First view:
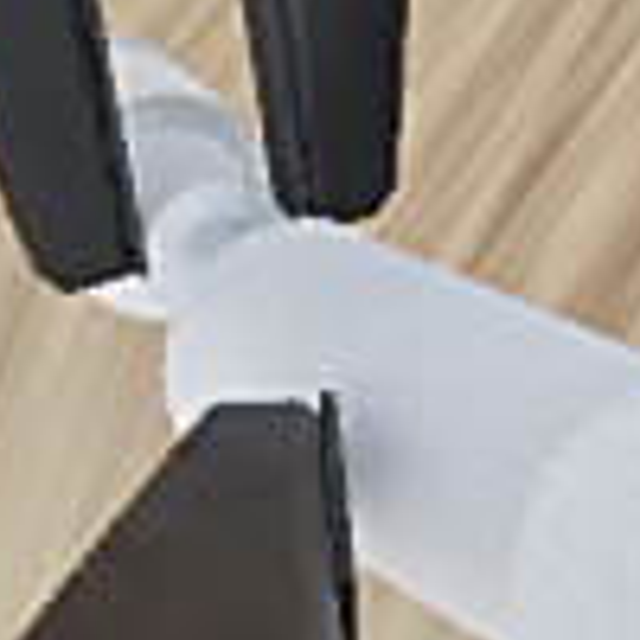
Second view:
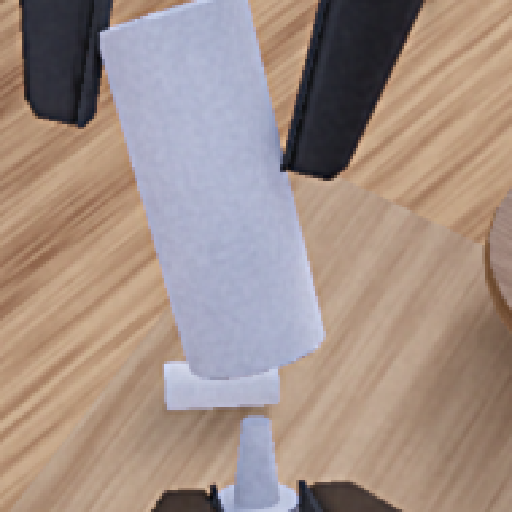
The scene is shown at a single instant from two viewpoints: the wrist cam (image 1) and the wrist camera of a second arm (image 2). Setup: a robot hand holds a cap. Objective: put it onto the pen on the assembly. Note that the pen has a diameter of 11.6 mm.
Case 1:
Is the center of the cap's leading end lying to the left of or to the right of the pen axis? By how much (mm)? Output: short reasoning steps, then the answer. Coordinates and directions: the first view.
Leading end at (288, 354), pen at (257, 296)
Gap along the axis ≈ 8.2 mm
Pushed straight on, it lands at (256, 321)
Its miss has a component of 0.3 px to the left
Scale that way ≈ 15.54 px/mm
Offset = 0.3 / 15.54 = 0.0 mm
Answer: 0.0 mm

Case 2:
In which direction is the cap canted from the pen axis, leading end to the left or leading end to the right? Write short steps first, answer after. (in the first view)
Leading end at (288, 354)
30 mm back along its center line: (554, 492)
If it were straight, that would be at (431, 504)
The difference has a component of 128.5 px to the right
At about 18.71 px/mm, that's 128.5 / 18.71 = 6.9 mm
Its tail end leans asin(6.9 / 30) = 13° that way, so its leading end points to the left
Answer: Left

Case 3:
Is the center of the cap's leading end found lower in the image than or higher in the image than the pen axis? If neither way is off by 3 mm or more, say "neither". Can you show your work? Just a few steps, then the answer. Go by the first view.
Leading end at (288, 354), pen at (257, 296)
Gap along the axis ≈ 8.2 mm
Pushed straight on, it lands at (256, 321)
Its miss has a component of 24.9 px toward the bottom of the picture
Scale that way ≈ 15.48 px/mm
Offset = 24.9 / 15.48 = 1.6 mm
Answer: neither

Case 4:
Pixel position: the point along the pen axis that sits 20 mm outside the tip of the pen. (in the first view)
(339, 379)

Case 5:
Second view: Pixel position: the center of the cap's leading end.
(256, 353)

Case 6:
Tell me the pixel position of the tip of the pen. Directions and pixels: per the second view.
(255, 421)

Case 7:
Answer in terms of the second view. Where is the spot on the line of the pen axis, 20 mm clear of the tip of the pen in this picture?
(254, 260)

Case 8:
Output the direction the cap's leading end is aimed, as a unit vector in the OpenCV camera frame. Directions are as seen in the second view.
[0.27, 0.88, 0.38]

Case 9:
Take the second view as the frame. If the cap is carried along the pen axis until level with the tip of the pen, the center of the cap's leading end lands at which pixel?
(257, 416)
